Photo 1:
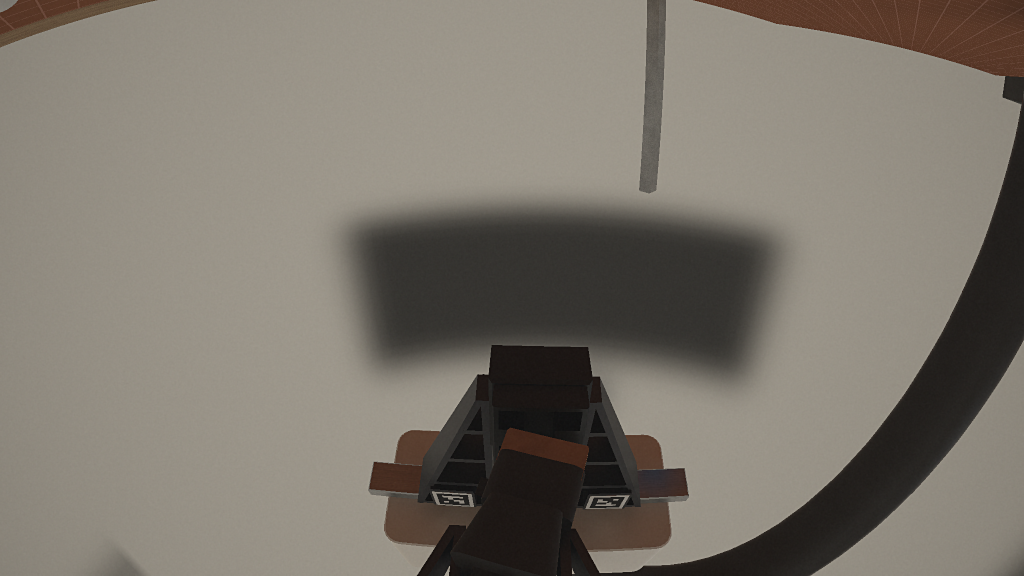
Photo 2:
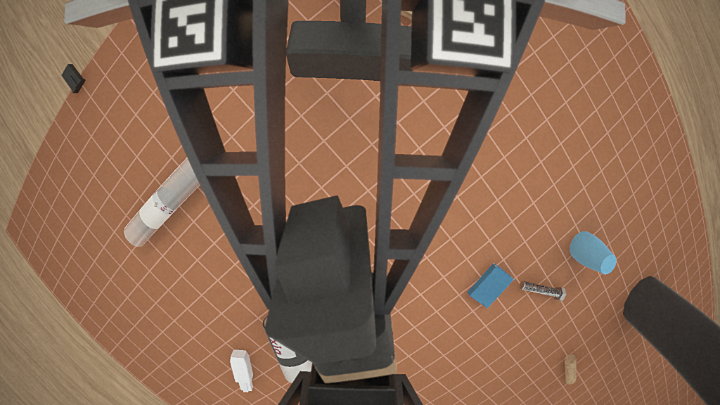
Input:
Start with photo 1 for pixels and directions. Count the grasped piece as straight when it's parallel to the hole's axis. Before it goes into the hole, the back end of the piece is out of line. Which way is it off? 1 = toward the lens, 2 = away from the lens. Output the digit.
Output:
2
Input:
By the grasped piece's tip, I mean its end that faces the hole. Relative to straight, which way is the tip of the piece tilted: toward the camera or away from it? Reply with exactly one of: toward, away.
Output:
toward
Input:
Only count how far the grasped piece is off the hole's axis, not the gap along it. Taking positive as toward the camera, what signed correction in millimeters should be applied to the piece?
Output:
+1.0 mm
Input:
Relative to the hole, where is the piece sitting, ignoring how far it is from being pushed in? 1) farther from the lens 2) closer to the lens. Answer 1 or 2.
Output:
1
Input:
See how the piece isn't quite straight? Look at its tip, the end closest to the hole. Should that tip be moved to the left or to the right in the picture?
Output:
Left
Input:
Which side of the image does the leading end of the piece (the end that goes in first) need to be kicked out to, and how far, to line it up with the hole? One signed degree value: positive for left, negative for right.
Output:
16°
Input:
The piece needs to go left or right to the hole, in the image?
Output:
Left
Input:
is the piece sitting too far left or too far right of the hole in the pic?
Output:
too far right
